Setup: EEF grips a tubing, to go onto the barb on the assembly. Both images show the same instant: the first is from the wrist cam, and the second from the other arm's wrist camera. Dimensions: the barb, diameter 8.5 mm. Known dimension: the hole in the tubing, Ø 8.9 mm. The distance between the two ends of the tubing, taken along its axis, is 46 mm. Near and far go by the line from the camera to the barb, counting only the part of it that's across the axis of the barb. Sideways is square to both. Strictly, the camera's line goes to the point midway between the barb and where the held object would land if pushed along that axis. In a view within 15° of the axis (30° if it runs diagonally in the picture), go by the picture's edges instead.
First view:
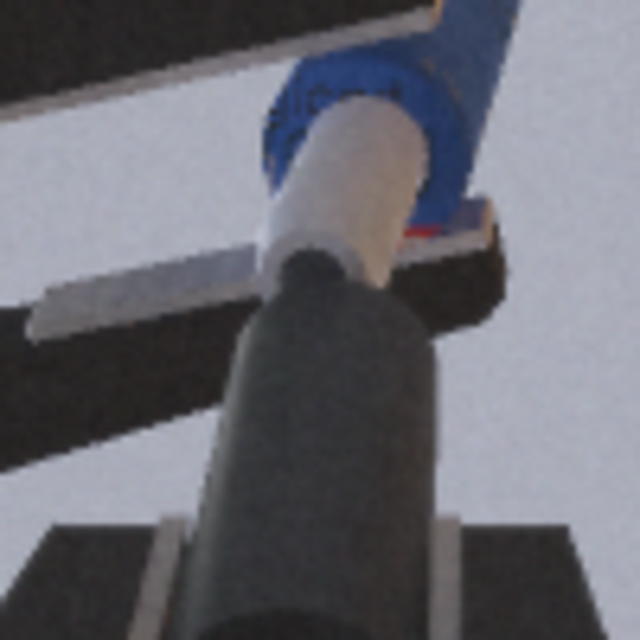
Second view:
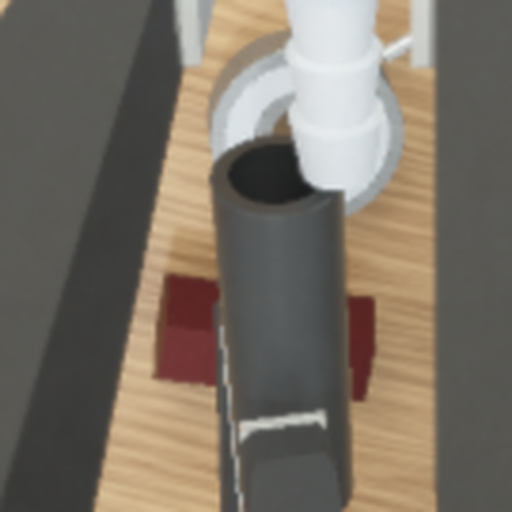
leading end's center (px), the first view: (336, 374)
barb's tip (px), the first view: (312, 281)
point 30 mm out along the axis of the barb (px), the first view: (229, 475)
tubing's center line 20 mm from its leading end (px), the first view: (318, 505)
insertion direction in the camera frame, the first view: [0.06, -0.31, 0.95]
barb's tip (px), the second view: (338, 169)
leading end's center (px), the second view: (276, 173)
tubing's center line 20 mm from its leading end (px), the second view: (285, 324)
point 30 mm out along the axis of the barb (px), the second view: (349, 404)
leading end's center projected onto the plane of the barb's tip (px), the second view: (275, 168)
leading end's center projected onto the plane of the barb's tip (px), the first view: (337, 370)
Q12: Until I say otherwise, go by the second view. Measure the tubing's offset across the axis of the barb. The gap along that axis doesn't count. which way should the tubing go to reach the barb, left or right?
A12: right
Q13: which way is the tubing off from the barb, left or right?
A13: left
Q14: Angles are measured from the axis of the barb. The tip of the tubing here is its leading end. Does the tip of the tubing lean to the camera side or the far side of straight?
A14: It leans to the camera side, by 5°.
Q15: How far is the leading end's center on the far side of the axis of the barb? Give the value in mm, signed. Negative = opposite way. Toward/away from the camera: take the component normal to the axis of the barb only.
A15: 0.7
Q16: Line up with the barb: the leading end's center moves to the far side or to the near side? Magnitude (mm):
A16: near side, 0.7 mm
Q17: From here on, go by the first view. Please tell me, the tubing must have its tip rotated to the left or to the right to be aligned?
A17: To the right.
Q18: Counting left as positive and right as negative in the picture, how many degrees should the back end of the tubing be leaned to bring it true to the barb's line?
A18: 4°
